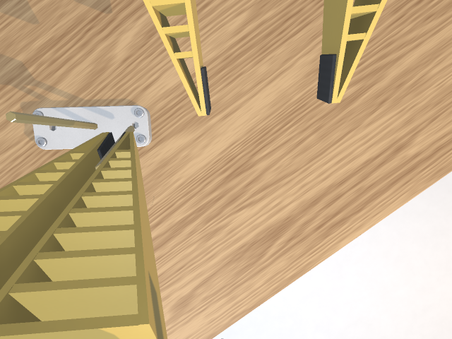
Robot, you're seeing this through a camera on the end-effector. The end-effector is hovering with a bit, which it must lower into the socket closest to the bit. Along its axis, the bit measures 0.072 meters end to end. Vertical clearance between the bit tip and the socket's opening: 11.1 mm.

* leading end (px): [131, 128]
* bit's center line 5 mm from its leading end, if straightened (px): [128, 128]
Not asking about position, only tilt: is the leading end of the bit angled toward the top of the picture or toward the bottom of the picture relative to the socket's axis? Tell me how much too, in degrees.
Unclear from this view: somewhere between 28 degrees up and 0 degrees. I'd look again from closer, or from another side.
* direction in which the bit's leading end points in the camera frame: [-0.21, -0.38, 0.90]
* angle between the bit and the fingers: 16 degrees
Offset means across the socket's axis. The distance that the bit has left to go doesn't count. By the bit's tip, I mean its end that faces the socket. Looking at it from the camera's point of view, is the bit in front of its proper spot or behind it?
front
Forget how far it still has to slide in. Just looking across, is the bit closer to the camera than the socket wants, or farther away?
closer
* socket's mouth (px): [135, 125]
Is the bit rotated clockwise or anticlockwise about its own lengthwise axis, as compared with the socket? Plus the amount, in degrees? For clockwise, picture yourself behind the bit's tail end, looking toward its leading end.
Unclear from this view: somewhere between 5 degrees clockwise and 32 degrees anticlockwise. I'd look again from closer, or from another side.
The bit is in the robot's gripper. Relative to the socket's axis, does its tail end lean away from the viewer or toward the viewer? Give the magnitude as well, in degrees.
Can't tell exactly from this view: somewhere between 21 degrees toward and 7 degrees away. A closer look or another angle would help.
